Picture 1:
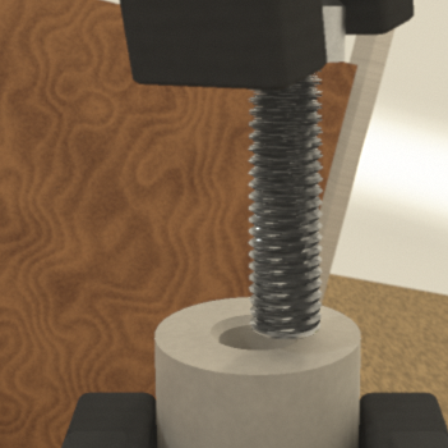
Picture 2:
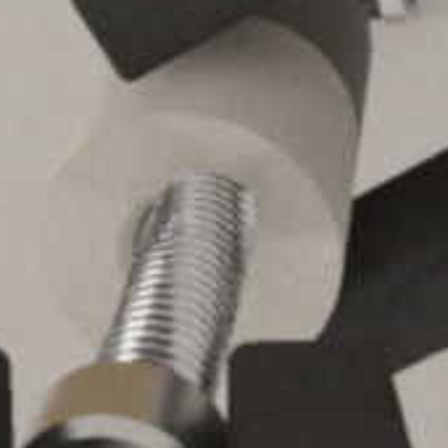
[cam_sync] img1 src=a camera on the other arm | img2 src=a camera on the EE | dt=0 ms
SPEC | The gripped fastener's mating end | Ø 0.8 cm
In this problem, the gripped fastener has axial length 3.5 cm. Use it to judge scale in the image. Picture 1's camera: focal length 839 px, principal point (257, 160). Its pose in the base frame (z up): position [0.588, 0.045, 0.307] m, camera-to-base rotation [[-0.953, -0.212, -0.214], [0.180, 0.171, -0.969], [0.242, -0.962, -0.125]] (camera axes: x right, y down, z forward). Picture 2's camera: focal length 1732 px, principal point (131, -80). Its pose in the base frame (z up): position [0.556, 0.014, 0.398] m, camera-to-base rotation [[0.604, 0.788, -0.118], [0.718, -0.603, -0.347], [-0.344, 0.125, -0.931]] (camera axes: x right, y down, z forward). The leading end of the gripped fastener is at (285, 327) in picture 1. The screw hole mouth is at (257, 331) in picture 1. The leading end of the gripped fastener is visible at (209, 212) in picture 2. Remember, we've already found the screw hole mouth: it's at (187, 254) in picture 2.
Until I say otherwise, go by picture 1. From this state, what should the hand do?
Move the gripped fastener 0.0031 m left and 0.0042 m farther from the camera. Then push it straight in.
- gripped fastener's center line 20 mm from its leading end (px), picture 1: (285, 146)
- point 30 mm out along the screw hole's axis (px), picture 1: (257, 68)
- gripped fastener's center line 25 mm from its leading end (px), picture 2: (145, 410)
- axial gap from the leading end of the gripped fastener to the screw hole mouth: 0.0021 m
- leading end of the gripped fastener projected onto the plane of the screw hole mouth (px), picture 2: (212, 199)
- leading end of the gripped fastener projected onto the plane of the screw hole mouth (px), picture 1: (285, 345)
